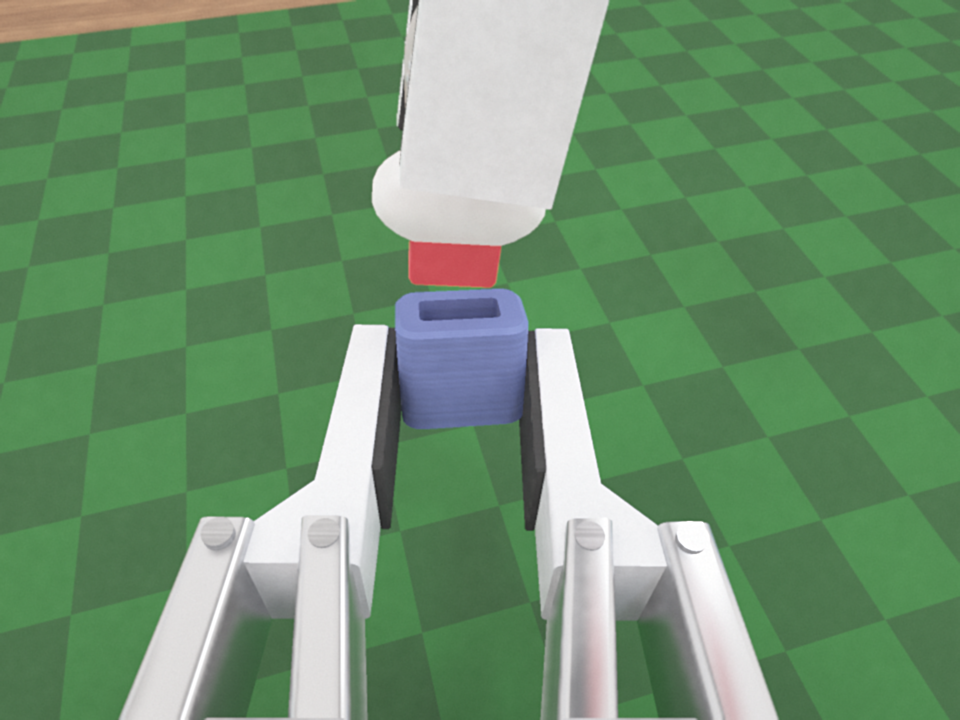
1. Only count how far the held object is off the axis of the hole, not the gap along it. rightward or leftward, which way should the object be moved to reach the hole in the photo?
rightward
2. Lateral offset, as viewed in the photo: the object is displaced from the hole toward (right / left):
Left
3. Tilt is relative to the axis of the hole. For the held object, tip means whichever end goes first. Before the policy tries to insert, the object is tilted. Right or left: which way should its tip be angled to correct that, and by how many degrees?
Right, 6 degrees
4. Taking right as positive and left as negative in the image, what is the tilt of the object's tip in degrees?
-6°
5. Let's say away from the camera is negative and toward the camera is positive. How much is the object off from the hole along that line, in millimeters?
+4.1 mm
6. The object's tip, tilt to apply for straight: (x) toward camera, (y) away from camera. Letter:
x
